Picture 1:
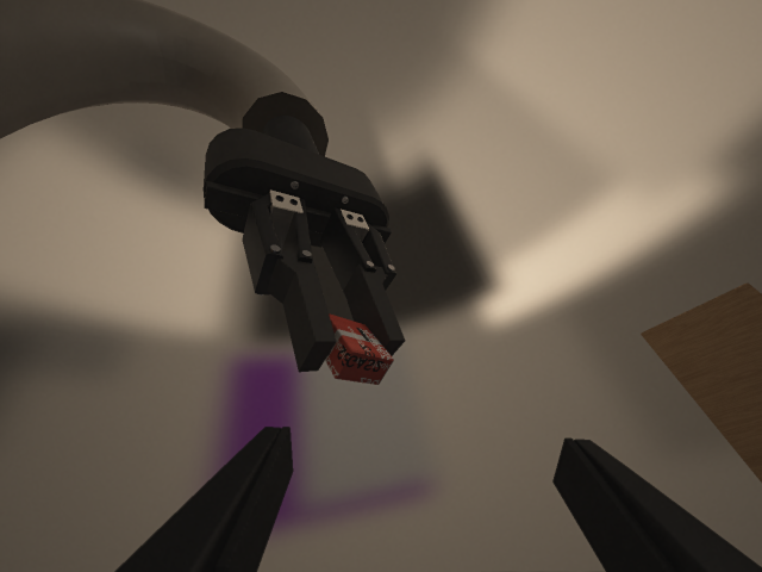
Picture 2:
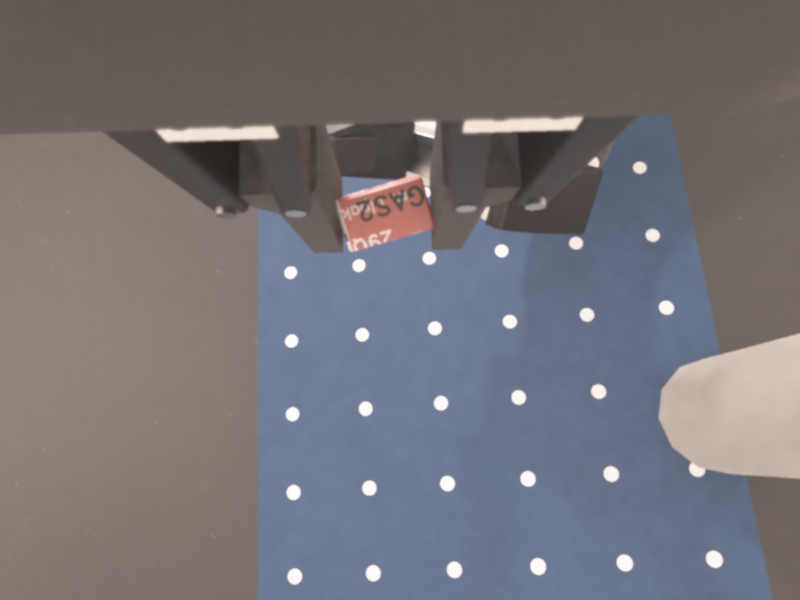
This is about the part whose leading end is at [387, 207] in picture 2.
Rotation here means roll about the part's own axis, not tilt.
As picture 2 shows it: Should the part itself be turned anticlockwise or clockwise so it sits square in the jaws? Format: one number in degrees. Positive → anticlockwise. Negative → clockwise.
-15
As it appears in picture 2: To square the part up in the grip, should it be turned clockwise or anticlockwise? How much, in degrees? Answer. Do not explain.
clockwise, 15°
